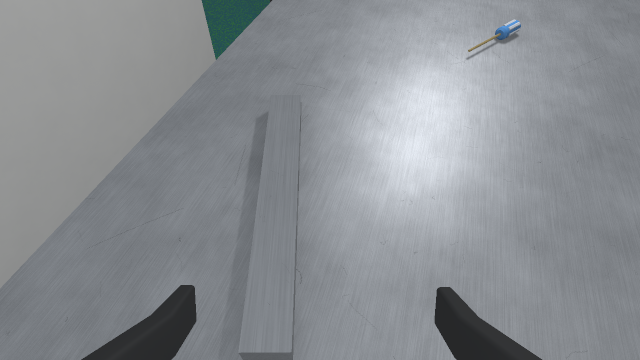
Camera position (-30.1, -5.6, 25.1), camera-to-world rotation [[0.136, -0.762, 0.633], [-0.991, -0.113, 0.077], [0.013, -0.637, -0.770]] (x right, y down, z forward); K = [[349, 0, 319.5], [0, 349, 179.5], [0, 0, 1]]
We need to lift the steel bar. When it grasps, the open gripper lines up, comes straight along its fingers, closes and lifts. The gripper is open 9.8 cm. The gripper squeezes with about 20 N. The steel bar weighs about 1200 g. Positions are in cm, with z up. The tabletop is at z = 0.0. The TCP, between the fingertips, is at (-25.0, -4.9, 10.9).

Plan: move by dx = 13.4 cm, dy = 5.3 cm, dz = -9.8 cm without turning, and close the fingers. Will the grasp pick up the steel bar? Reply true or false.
true

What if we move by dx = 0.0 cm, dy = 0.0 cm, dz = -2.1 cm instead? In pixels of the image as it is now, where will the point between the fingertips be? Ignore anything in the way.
(315, 322)

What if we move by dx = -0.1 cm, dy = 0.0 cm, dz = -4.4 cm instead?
(315, 337)

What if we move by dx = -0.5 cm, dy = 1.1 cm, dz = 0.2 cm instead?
(285, 312)

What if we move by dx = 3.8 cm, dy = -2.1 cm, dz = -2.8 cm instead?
(365, 260)

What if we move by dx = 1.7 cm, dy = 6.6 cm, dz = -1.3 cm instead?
(186, 260)

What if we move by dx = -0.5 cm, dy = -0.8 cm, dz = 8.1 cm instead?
(349, 199)

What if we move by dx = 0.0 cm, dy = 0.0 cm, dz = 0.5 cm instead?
(315, 300)

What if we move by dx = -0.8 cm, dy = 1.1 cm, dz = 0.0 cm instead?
(285, 320)
